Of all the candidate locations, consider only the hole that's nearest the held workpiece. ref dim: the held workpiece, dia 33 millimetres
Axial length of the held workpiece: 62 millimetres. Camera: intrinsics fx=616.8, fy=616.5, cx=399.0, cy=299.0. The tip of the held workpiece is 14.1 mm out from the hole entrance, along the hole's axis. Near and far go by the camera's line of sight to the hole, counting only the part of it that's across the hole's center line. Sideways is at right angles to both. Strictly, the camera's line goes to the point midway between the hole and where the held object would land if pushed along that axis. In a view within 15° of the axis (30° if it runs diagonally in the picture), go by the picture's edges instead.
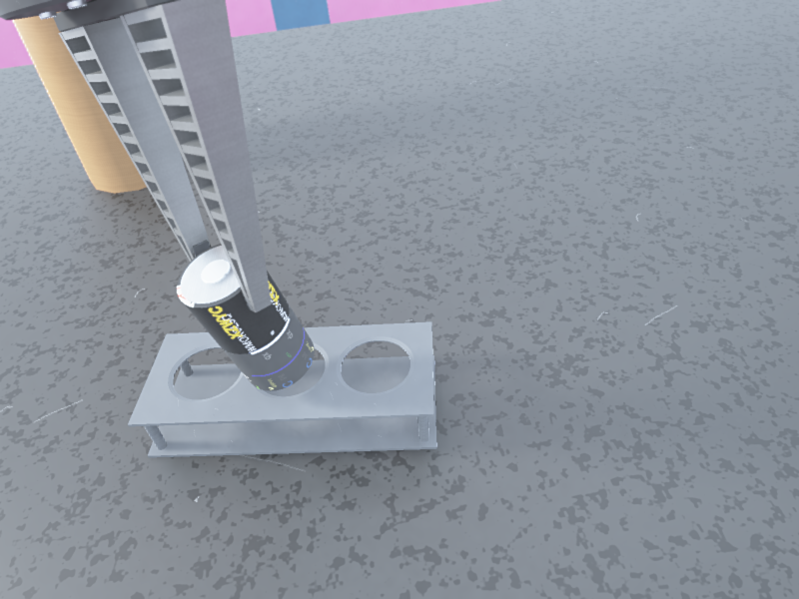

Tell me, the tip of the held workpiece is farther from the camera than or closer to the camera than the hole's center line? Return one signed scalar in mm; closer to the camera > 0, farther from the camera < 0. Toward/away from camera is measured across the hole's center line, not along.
7
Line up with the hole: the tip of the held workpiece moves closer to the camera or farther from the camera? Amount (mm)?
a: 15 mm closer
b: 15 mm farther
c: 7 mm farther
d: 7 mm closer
c
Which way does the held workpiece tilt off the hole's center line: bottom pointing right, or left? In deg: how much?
12 degrees right
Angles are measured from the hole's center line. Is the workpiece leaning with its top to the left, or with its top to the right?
Top to the left
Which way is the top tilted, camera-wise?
Toward the camera.
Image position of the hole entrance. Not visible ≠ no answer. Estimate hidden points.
(290, 368)
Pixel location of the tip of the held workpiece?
(280, 359)
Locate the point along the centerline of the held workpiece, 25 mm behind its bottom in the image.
(256, 327)
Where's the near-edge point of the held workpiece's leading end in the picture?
(289, 386)
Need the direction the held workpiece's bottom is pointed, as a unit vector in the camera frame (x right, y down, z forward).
[0.26, 0.62, 0.74]
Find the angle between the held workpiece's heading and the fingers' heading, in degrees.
21
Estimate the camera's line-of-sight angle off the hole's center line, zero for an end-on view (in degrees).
44
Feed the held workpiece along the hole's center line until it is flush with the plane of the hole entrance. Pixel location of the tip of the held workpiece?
(287, 380)
